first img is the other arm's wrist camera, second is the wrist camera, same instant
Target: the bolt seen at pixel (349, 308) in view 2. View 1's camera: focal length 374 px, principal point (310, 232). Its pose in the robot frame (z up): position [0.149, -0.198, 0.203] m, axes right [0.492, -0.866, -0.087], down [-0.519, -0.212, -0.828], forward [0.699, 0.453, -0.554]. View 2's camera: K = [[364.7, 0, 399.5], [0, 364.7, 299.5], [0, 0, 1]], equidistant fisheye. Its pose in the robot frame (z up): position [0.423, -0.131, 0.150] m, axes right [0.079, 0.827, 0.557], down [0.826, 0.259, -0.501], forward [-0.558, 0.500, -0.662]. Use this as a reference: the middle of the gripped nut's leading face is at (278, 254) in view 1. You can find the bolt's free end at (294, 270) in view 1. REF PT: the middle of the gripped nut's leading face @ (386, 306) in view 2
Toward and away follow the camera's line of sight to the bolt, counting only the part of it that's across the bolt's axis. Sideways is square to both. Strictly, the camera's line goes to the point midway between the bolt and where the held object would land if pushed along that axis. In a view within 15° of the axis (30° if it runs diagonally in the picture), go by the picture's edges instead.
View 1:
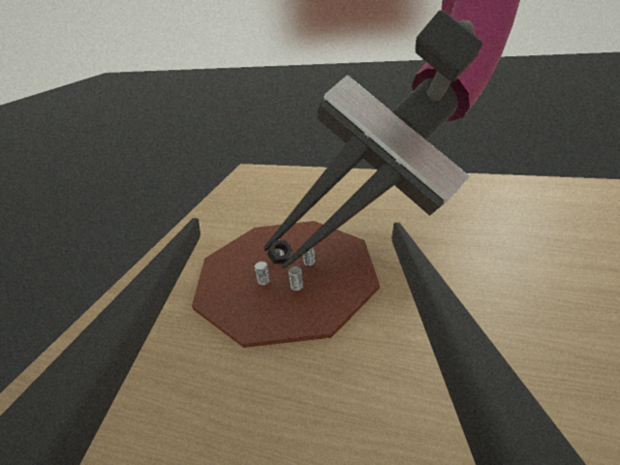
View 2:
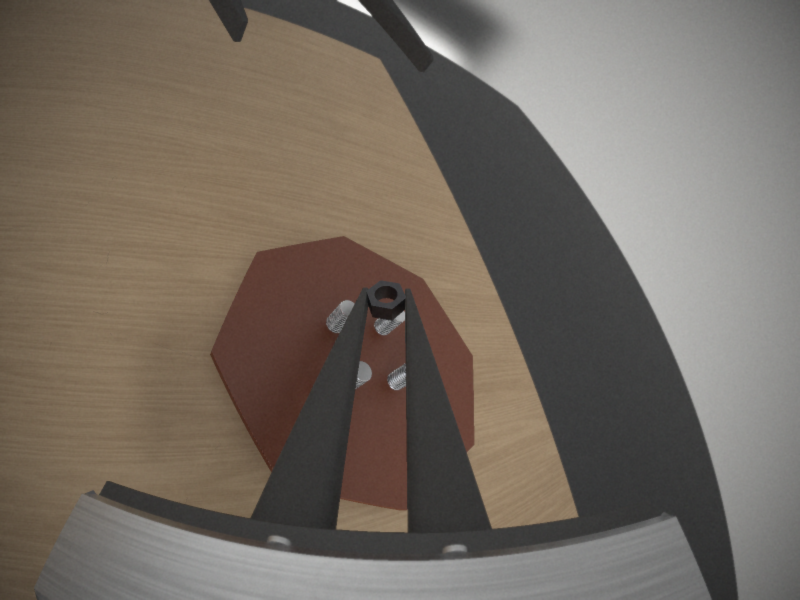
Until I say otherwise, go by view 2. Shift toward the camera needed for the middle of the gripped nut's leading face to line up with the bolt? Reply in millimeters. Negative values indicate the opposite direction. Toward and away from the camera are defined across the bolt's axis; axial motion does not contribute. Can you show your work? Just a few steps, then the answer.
View 2: leading end at (386, 306), bolt at (349, 308)
View 1: leading end at (278, 254), bolt at (294, 270)
Let g be the gap along the axis, d the offset away from view 2's camera, and s the offset downward in view 2
s ≈ 11.4 mm
In view 2 it looks 12.5 mm out along the axis: 0.67 g + 0.74 d - 0.04 s = 12.5
In view 1 it looks 13.6 mm out along the axis: 0.78 g - 0.16 d + 0.61 s = 13.6
Solving: g = 10.2 mm, d = 8.3 mm
=> +8.3
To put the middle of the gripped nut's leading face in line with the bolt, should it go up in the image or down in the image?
Up
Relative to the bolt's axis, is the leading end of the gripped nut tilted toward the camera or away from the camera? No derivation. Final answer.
Away
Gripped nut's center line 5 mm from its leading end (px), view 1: (280, 251)
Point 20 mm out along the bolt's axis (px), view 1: (291, 249)
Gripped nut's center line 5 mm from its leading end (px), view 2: (386, 299)
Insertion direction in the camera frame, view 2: [-0.56, 0.50, 0.66]
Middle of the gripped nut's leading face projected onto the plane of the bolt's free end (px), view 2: (375, 316)
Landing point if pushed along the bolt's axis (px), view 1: (280, 265)
